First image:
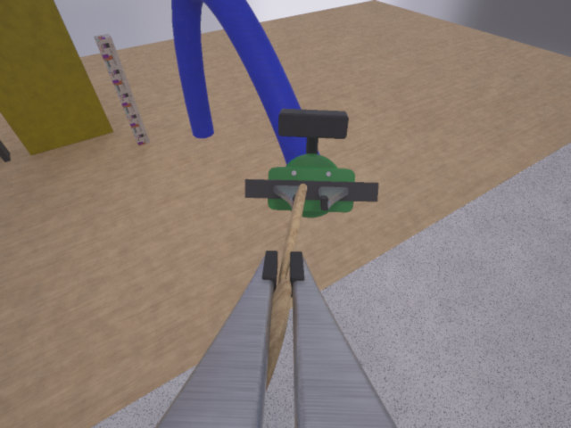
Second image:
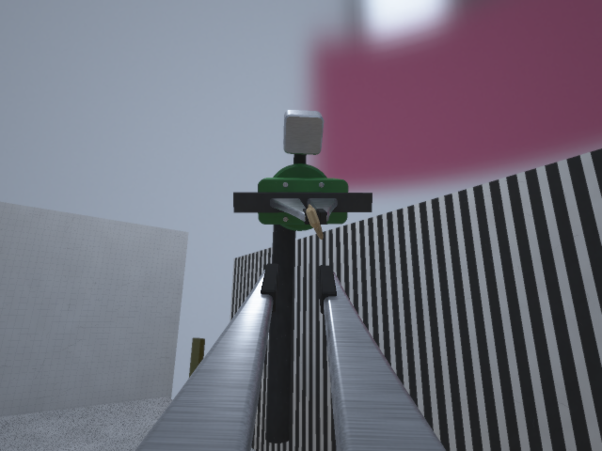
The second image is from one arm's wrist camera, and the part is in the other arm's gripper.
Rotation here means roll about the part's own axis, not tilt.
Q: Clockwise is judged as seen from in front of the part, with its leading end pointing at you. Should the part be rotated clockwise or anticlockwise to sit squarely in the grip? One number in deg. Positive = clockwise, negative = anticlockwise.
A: 20
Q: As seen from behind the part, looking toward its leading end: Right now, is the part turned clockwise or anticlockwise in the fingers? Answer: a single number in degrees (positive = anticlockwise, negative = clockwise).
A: -20
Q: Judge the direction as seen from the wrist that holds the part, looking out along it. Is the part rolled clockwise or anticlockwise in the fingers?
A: Clockwise
